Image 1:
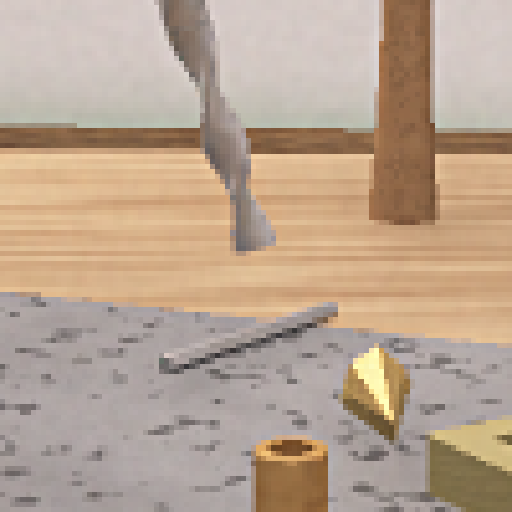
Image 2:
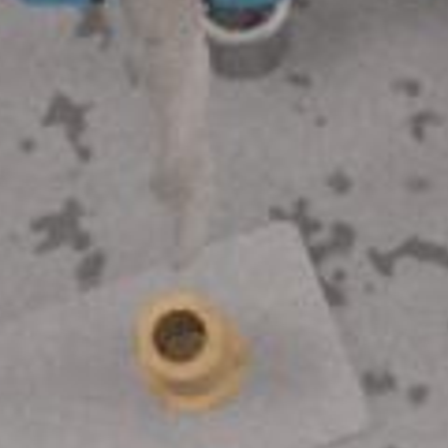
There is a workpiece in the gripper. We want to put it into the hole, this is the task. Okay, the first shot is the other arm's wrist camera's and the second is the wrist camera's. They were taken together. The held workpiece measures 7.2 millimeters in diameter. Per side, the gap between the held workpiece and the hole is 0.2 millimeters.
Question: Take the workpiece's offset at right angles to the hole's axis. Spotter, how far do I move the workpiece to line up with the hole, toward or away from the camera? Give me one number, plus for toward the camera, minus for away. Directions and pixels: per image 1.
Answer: +1.9 mm
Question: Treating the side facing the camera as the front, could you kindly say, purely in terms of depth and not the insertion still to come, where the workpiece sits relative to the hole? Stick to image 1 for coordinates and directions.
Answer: Behind it
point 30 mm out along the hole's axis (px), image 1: (292, 269)
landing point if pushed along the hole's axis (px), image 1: (255, 444)
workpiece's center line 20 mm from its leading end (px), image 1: (220, 131)
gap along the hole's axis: 33.2 mm
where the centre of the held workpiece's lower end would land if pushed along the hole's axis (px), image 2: (212, 307)
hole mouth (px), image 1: (291, 448)
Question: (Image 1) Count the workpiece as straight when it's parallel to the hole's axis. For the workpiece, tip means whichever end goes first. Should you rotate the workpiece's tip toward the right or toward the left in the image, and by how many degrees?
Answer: Toward the left, 16°
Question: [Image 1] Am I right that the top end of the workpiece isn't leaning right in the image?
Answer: Yes
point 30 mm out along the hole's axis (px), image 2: (151, 288)
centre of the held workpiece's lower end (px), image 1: (256, 247)
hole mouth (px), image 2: (179, 336)
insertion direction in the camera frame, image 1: [-0.04, 0.98, 0.21]
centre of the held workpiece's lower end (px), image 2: (189, 246)
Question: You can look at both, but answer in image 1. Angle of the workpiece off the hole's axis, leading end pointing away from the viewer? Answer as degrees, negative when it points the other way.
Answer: 7
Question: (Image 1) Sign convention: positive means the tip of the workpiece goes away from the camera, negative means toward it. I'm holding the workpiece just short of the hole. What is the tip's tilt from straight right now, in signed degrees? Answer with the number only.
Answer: 7
